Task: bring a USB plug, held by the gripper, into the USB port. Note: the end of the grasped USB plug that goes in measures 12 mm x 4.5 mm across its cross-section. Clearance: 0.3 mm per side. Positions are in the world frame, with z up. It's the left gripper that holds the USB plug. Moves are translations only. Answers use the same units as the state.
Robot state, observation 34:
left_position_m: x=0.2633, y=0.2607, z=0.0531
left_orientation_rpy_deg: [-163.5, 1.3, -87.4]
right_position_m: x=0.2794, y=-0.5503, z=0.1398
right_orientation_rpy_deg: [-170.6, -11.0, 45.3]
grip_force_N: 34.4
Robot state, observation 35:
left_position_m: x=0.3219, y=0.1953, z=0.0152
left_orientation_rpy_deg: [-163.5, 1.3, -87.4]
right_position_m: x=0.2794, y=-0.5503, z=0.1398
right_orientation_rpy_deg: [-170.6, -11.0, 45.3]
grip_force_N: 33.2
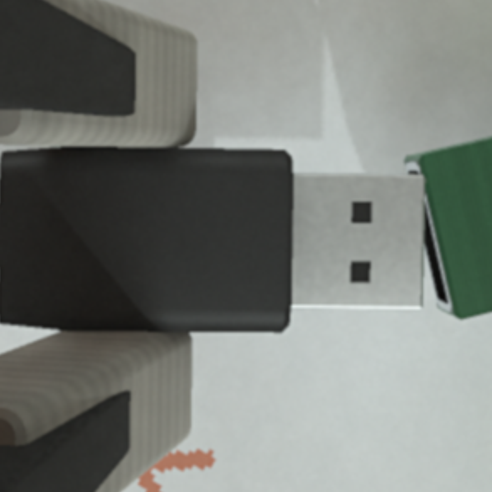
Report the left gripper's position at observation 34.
x=0.2633, y=0.2607, z=0.0531
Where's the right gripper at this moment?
x=0.2794, y=-0.5503, z=0.1398
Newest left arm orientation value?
[-163.5, 1.3, -87.4]
